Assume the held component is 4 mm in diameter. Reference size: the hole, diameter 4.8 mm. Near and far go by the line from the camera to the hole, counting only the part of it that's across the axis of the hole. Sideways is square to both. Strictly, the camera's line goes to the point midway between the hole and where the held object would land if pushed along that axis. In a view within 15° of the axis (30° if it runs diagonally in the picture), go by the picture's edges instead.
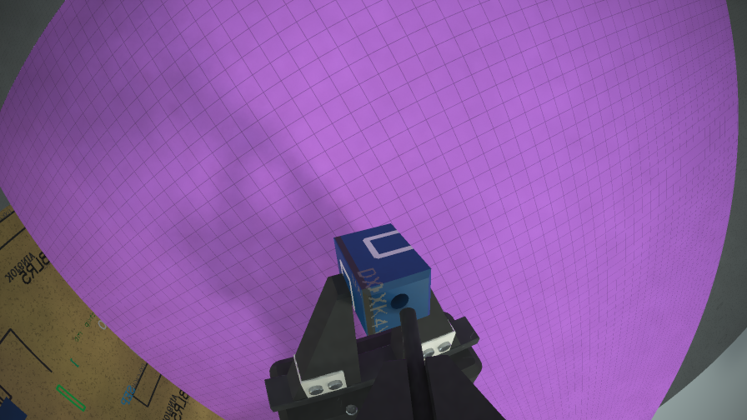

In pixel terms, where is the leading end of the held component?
(407, 313)

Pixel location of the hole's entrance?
(399, 301)

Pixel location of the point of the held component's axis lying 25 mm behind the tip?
(420, 401)

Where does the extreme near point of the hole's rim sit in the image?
(396, 295)

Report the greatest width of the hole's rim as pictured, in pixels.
20 px

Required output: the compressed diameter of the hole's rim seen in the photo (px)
13 px

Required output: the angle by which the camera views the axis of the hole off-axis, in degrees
47°

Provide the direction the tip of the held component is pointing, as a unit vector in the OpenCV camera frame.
[-0.03, -0.46, 0.89]

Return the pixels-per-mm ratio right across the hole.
4.1

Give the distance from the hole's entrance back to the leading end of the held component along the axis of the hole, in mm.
2 mm

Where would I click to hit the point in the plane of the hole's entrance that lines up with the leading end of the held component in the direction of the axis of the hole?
(403, 307)

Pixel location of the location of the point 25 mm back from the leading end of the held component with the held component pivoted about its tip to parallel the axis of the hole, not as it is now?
(459, 390)

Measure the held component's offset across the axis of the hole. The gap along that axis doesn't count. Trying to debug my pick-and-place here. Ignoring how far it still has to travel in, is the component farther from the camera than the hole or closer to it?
Farther

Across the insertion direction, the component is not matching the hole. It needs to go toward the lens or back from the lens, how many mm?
Toward the lens, 3 mm.

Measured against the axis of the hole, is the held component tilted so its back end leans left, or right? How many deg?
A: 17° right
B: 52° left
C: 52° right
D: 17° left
D

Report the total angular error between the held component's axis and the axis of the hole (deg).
19°
